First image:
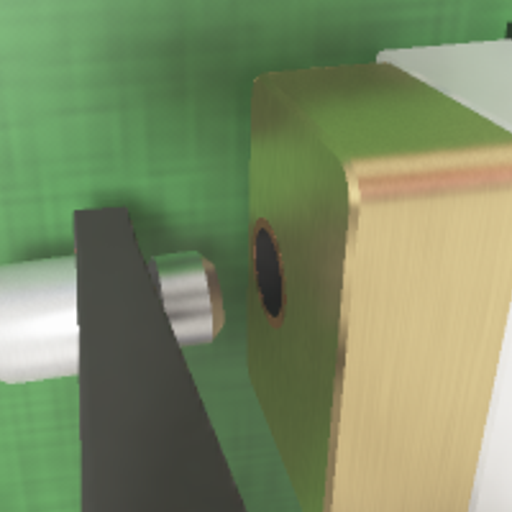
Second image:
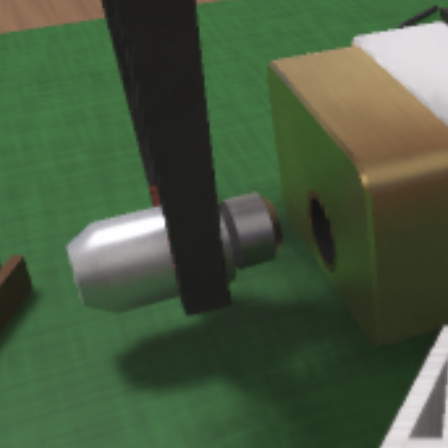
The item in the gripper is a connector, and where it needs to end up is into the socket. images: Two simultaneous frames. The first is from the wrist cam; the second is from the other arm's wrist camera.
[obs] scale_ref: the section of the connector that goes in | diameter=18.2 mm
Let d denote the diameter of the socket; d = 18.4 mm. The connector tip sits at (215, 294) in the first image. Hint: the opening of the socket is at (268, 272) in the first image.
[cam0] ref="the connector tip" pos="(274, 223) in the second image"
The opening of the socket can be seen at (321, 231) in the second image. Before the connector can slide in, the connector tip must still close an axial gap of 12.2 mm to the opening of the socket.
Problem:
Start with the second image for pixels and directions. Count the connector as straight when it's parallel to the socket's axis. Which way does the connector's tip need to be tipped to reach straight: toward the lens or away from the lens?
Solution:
Toward the lens, by 2°.

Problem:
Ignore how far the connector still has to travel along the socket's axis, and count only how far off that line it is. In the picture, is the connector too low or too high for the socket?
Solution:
It's too high in the picture.

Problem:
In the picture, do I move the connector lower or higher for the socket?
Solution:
Move it lower in the picture.

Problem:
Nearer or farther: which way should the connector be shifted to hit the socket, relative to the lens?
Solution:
Farther

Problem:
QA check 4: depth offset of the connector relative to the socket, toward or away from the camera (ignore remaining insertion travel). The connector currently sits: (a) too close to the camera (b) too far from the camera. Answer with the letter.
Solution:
a
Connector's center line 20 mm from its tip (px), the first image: (115, 308)
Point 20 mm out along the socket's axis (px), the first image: (172, 282)
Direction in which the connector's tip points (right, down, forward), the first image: [0.99, -0.13, 0.03]
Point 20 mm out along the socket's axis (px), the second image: (247, 249)
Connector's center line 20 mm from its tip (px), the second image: (197, 244)
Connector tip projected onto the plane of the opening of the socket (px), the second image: (319, 212)
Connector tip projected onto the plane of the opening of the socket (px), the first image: (276, 288)

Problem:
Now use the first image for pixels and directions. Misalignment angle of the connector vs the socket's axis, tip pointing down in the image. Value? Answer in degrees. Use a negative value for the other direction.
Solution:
-2

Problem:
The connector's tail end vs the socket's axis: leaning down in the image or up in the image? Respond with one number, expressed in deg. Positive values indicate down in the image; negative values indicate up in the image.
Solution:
2
